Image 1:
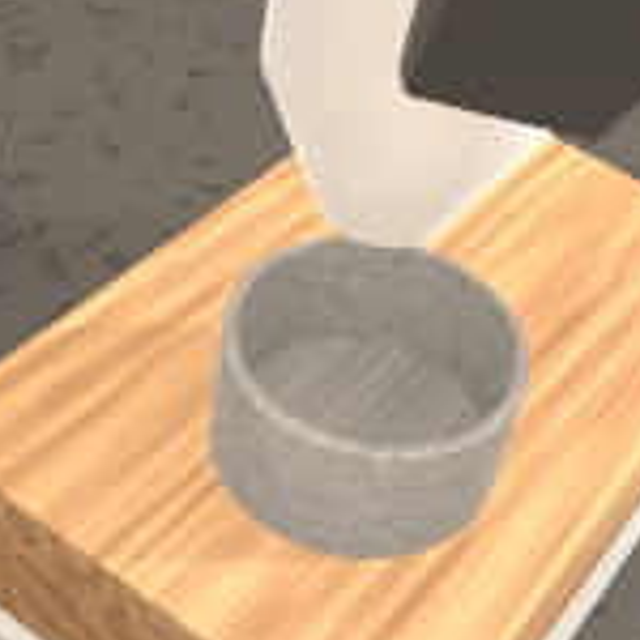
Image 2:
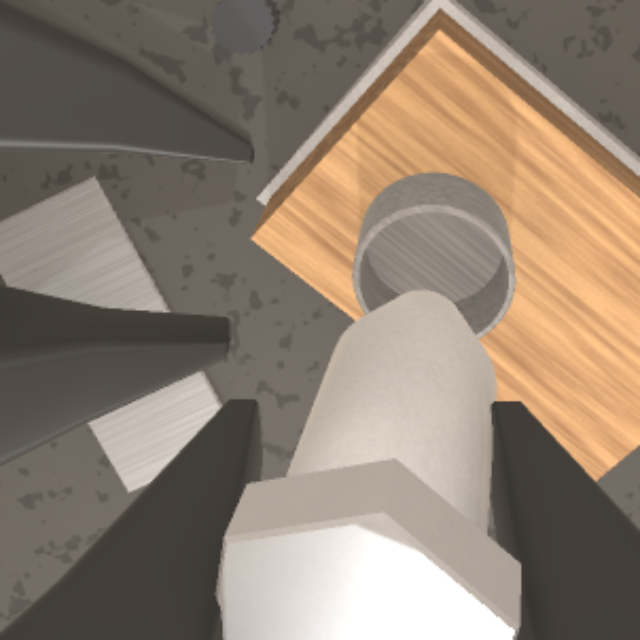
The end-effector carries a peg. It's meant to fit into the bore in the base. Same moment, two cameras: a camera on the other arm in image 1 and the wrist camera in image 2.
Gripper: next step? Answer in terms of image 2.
Tilt the peg's back end 6° right, pivoting on its tip. Shift the peg 1.3 mm right and 2.9 mm away from the camera. Then slide it straight in.
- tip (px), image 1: (382, 195)
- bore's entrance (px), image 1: (378, 335)
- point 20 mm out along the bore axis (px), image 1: (412, 186)
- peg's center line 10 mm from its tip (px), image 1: (402, 116)
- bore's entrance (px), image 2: (433, 280)
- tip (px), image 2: (424, 323)
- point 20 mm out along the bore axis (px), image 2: (431, 339)
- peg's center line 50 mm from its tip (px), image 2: (372, 562)
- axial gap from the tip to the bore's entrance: 19.6 mm
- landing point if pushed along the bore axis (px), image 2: (427, 267)
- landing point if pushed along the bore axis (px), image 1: (352, 343)

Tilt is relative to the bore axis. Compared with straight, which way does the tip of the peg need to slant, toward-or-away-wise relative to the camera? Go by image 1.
Toward the camera

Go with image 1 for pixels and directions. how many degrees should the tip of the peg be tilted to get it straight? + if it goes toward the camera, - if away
+6°
